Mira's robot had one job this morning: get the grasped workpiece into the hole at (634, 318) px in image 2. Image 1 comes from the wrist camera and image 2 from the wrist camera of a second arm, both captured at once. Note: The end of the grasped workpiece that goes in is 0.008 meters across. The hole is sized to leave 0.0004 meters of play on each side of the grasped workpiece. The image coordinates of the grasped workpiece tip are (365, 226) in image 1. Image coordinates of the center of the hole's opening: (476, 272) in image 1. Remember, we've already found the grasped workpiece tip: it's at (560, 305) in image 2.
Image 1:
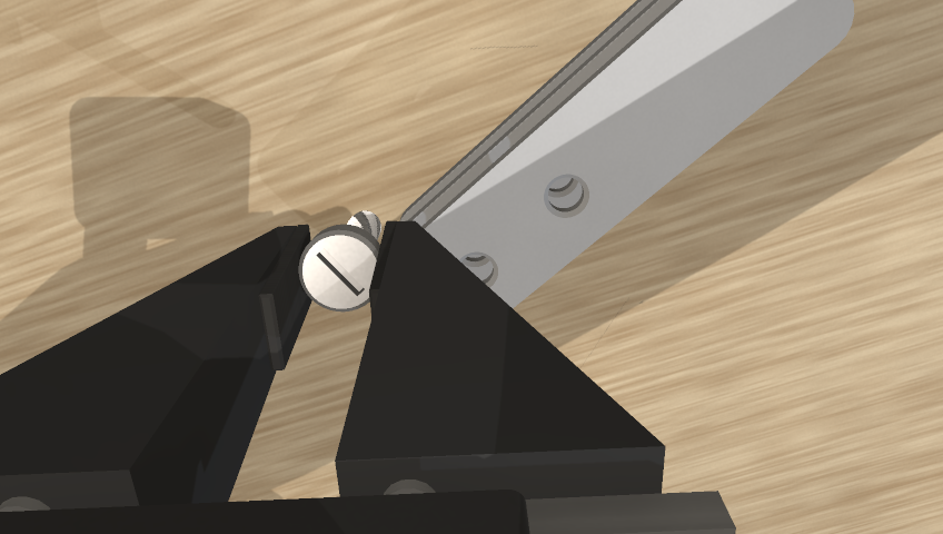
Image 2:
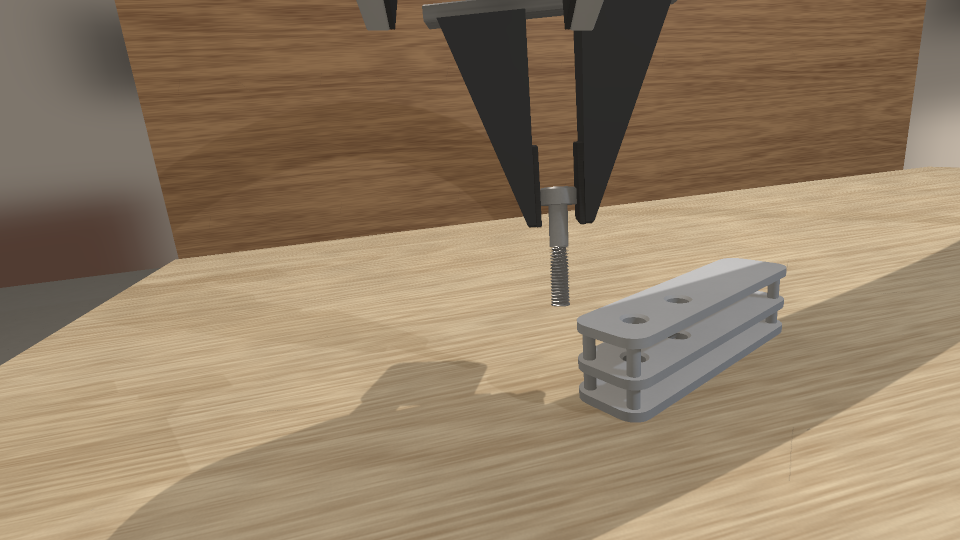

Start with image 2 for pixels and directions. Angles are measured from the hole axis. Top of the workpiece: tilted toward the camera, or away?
Away
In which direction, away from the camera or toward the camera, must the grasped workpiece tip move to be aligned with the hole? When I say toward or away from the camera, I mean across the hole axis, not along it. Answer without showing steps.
Toward
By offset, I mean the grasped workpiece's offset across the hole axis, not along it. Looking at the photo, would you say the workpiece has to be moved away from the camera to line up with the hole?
No
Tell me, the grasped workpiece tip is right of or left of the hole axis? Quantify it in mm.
Left, 28.6 mm
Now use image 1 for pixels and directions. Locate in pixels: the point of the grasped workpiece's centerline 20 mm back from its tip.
(357, 242)
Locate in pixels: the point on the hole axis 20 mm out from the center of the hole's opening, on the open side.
(478, 307)
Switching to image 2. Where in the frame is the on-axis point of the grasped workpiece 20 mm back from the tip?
(559, 257)
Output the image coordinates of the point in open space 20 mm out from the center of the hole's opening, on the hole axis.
(634, 268)
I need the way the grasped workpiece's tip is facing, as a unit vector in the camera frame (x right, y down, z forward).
[0.04, 1.00, 0.08]
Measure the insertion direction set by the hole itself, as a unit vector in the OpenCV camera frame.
[0.08, 0.96, 0.26]
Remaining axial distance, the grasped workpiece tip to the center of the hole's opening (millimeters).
2.1 mm
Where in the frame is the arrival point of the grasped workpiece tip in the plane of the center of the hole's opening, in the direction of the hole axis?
(560, 309)
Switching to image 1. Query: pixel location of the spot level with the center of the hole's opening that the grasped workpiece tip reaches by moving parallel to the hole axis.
(366, 223)
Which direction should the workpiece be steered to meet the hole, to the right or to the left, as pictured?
It should be steered to the right.
